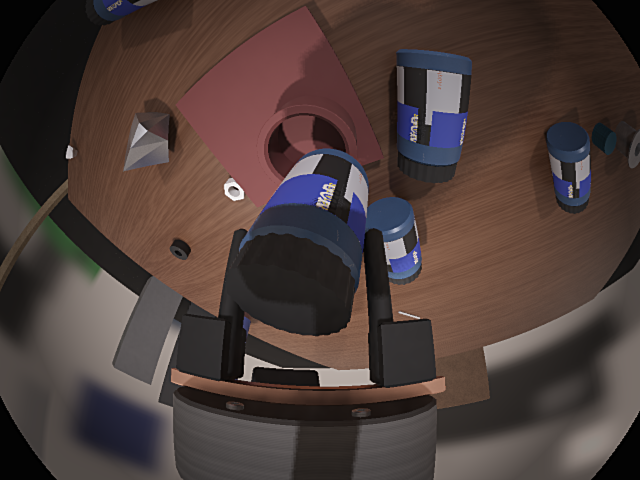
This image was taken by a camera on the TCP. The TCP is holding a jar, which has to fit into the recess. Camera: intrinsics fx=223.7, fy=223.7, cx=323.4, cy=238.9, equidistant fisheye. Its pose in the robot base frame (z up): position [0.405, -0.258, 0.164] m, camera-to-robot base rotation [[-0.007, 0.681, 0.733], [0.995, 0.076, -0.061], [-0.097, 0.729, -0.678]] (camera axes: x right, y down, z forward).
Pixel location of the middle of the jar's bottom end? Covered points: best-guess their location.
(329, 183)
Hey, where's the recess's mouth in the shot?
(305, 154)
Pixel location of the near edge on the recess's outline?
(313, 117)
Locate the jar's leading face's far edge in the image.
(321, 210)
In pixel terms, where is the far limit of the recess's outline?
(299, 186)
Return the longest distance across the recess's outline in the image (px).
80 px
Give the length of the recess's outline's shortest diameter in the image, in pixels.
70 px
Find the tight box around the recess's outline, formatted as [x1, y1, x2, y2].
[266, 116, 345, 187]
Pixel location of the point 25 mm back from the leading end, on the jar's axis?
(320, 208)
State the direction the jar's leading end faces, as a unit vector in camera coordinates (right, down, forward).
[0.20, -0.67, 0.71]
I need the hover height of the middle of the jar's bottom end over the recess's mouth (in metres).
0.0108 m
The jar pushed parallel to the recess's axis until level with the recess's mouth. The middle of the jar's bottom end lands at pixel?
(331, 174)
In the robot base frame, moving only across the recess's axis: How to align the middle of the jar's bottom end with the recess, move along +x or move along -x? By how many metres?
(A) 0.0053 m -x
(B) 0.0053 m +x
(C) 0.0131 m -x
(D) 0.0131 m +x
C
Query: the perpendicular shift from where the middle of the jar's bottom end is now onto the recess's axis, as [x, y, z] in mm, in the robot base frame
[-13.1, -15.4, 0.0]
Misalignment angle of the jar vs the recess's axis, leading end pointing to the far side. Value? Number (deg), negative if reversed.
2
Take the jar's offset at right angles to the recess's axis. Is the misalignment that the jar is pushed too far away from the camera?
Yes
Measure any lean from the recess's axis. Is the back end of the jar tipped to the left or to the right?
left
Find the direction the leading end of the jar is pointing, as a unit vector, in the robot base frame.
[0.07, 0.11, -0.99]
